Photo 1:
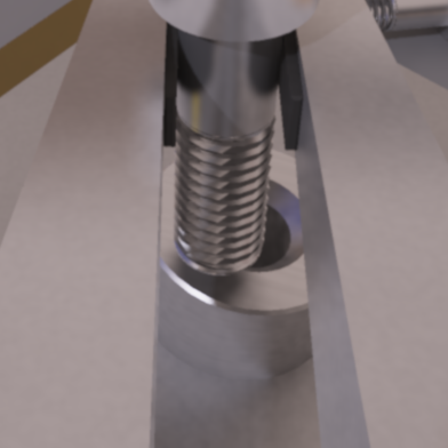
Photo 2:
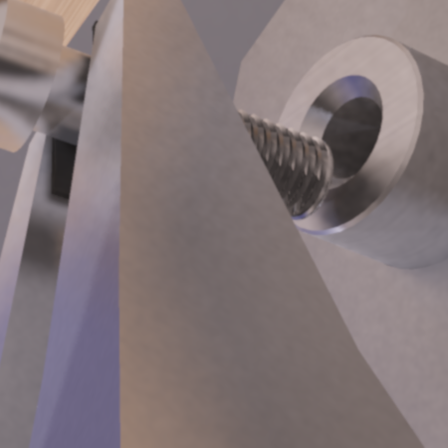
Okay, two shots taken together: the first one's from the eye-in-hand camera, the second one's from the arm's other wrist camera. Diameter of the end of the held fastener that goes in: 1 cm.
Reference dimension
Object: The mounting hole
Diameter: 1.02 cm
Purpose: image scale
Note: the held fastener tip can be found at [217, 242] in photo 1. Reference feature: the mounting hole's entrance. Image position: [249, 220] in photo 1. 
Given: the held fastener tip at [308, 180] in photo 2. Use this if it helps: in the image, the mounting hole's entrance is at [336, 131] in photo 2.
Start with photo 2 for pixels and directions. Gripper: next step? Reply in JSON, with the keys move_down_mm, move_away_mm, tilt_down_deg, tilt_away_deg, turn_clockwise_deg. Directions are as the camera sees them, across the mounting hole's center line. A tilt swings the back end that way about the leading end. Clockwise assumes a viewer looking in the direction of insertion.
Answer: {"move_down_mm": -6.4, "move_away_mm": 2.6, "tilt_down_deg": -3, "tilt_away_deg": -6, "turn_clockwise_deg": 0}
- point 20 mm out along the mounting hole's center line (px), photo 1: [279, 96]
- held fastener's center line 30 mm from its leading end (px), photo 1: [230, 22]
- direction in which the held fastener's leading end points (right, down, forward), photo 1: [0.01, 0.81, 0.59]
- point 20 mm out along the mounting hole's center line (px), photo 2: [194, 69]
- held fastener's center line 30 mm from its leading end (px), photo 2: [67, 94]
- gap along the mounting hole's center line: 2.7 mm
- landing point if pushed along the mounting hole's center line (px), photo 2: [327, 188]
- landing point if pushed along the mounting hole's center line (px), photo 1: [214, 256]

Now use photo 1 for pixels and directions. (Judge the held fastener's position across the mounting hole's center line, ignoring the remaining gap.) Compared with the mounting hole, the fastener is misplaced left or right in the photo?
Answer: Left

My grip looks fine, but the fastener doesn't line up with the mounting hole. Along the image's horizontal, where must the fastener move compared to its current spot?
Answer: To the right of it.
